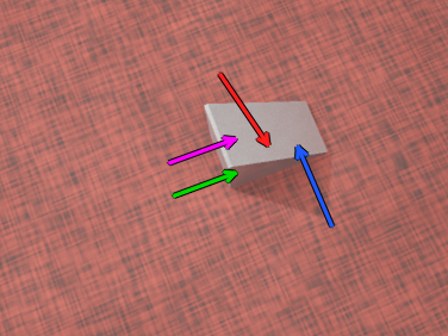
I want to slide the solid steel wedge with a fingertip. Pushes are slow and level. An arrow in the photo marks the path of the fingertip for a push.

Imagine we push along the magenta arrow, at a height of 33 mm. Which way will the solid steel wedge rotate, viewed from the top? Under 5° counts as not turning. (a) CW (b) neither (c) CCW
b

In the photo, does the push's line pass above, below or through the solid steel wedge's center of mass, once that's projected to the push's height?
Through it

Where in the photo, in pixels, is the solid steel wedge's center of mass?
(255, 141)

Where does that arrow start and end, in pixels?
From (169, 162) to (234, 139)
